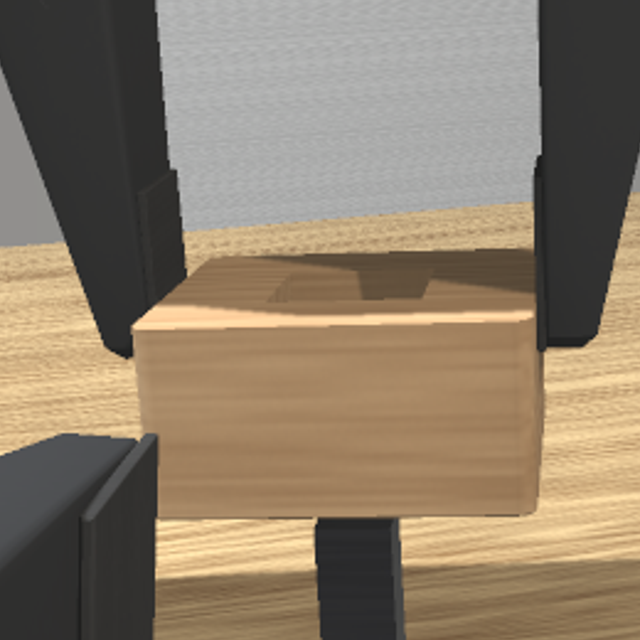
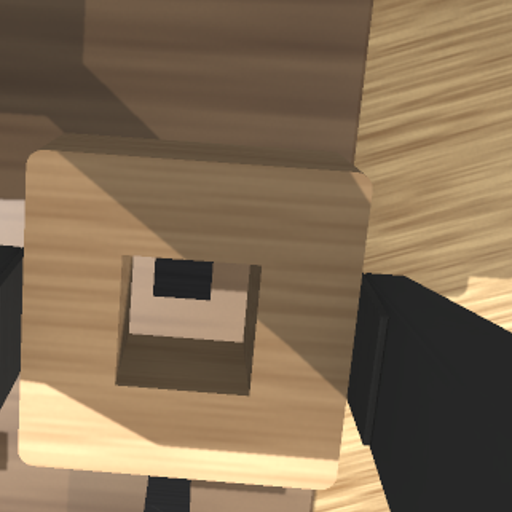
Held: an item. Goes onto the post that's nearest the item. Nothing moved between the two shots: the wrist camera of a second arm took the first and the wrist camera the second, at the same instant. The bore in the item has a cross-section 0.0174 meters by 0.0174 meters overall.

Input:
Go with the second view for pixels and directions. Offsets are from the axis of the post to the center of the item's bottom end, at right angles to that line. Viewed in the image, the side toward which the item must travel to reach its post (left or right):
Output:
Left
